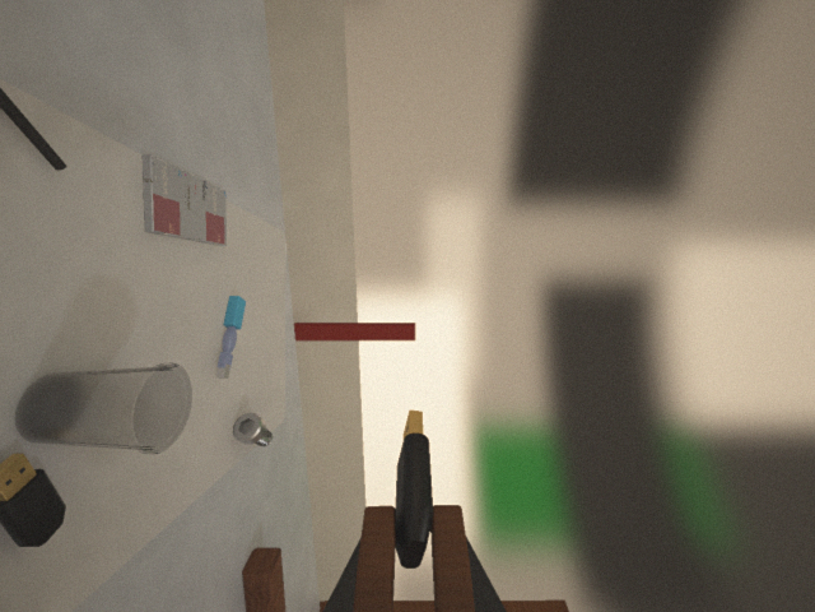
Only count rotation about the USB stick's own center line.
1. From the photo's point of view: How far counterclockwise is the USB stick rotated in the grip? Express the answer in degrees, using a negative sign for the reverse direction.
-11

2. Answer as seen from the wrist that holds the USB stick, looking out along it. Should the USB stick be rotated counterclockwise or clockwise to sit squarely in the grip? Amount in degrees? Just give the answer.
Counterclockwise, 11°

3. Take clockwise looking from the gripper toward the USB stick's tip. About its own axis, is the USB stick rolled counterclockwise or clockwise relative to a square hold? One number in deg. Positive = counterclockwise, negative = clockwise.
-11

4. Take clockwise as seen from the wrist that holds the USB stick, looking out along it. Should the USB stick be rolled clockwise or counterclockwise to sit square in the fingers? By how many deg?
Counterclockwise, 11°
